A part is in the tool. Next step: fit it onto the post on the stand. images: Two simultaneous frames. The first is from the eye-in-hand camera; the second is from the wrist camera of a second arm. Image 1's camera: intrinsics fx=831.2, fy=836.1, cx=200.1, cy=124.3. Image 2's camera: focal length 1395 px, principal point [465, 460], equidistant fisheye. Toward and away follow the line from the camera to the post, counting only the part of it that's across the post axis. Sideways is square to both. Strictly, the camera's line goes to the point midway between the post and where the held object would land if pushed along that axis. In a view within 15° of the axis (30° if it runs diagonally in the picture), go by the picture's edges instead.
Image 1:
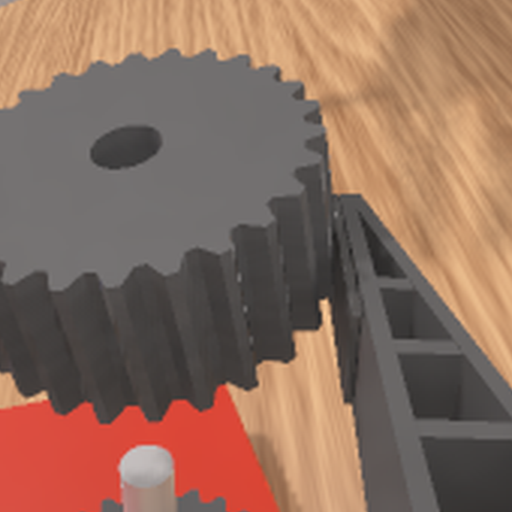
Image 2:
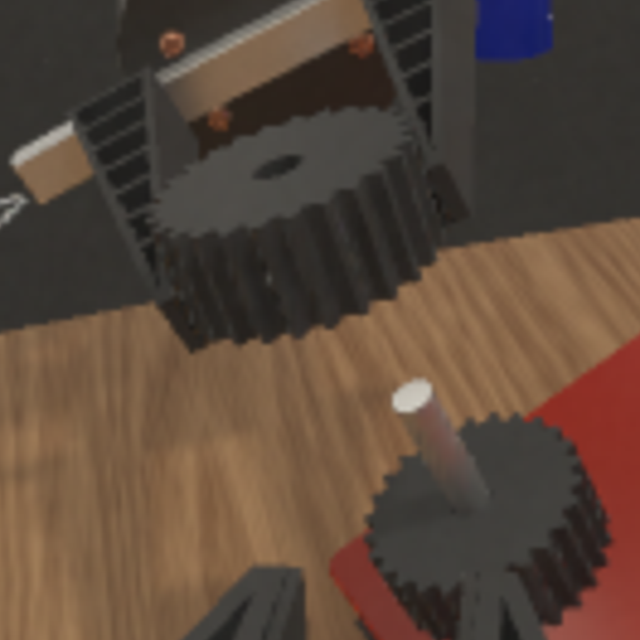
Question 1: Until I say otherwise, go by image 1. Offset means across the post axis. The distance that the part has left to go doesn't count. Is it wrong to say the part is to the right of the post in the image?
No

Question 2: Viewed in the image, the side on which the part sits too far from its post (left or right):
Right

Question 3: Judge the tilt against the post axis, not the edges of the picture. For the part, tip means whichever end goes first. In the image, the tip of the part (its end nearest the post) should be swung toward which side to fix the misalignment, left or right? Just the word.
left

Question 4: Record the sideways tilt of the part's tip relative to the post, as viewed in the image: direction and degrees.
Right, 9°

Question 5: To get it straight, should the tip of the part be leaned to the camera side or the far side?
Lean it 8° to the camera side.
